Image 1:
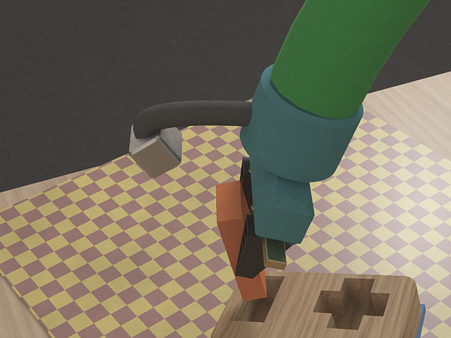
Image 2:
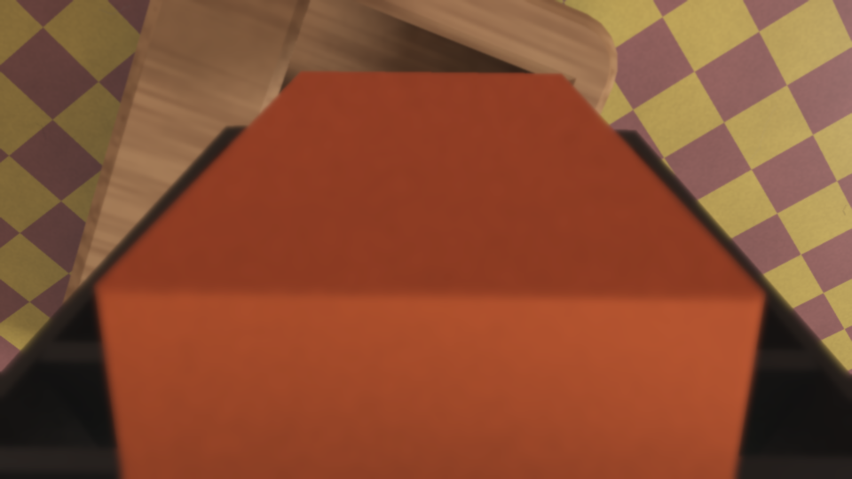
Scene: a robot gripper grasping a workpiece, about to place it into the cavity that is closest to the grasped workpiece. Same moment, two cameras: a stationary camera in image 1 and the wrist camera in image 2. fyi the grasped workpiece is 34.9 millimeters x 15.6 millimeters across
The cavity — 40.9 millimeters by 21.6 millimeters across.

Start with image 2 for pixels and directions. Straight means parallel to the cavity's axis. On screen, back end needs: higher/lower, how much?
Higher, 2°
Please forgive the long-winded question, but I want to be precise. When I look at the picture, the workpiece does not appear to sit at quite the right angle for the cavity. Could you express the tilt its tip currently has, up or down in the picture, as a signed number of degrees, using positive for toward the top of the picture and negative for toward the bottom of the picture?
+2°
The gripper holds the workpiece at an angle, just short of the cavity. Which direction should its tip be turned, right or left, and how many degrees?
Left, 7 degrees
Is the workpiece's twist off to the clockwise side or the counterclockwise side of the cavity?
counterclockwise
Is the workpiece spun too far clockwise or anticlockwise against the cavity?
anticlockwise
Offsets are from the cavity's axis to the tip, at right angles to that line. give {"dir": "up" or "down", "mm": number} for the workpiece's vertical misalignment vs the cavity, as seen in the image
{"dir": "down", "mm": 1.1}
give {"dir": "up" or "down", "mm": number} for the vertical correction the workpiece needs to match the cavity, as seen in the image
{"dir": "up", "mm": 1.1}
